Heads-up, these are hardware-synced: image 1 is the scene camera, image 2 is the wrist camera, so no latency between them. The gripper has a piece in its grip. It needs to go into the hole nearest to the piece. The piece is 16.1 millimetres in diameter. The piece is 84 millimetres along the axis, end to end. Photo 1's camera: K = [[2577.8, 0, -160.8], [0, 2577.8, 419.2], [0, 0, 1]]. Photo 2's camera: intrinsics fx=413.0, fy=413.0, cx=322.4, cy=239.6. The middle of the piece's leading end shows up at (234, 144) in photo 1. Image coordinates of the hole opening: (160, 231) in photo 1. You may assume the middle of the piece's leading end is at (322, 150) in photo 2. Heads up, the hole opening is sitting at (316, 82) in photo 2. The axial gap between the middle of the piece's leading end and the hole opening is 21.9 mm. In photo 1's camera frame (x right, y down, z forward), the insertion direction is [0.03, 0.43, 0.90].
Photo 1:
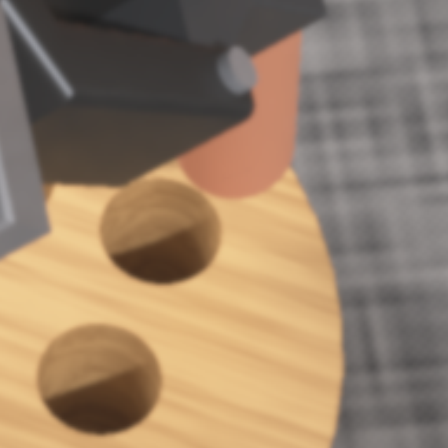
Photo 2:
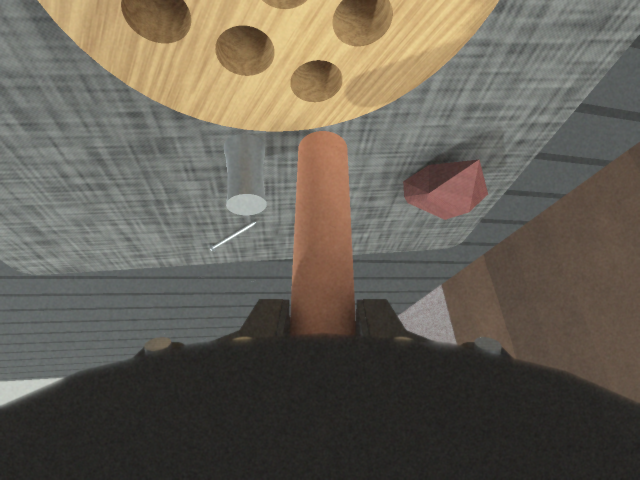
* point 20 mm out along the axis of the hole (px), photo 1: (172, 159)
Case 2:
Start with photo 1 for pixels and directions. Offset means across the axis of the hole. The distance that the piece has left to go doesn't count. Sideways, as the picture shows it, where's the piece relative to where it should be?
Too far right
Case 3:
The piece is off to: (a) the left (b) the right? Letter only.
b
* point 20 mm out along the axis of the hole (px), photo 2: (323, 128)
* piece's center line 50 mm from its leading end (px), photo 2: (322, 284)
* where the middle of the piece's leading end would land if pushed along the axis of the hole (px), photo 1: (218, 223)
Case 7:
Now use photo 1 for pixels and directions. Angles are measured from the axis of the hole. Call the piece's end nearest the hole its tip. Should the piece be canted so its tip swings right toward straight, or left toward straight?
Left
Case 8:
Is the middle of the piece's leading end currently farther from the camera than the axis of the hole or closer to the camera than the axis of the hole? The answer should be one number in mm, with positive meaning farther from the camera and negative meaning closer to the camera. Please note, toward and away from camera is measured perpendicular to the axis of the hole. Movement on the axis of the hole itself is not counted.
2.9
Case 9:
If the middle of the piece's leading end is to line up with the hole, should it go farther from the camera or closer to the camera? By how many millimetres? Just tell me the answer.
closer, 2.9 mm
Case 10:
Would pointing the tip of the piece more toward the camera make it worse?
No
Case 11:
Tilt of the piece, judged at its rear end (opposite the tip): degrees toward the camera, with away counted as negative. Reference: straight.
8.8°
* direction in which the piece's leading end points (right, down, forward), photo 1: [0.14, 0.30, 0.94]
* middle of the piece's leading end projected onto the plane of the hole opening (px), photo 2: (315, 101)
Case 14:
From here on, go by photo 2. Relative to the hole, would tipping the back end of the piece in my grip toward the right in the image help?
Yes
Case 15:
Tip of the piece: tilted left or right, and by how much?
Right by 5.6°
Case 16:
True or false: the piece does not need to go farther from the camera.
True
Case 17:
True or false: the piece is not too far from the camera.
False
